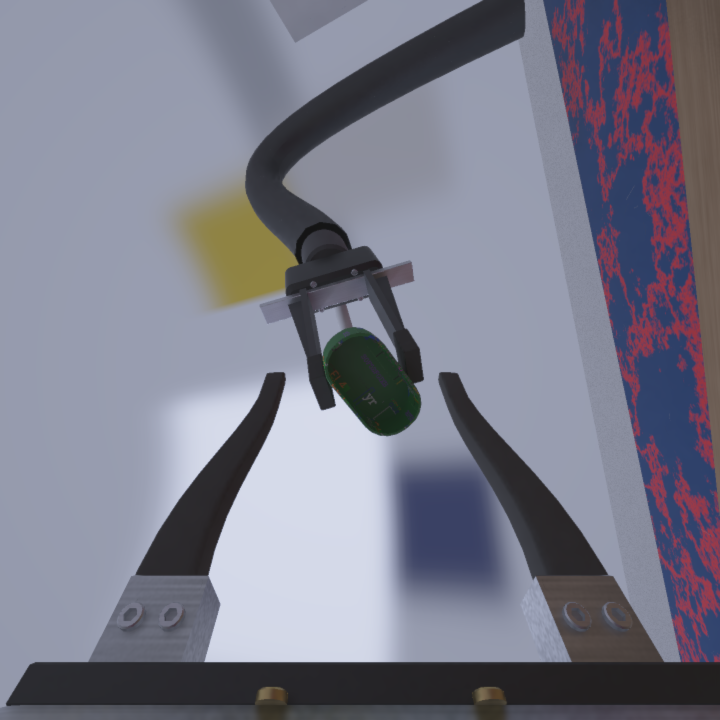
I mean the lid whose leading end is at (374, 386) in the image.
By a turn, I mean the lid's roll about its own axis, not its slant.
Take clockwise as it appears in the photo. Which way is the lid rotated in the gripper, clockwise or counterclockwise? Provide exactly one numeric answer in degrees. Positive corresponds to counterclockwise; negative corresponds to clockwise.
21
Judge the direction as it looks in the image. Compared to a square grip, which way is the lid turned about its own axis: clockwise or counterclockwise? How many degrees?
counterclockwise, 21°
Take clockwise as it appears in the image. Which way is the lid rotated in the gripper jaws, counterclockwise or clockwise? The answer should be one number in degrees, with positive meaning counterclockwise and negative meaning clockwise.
21
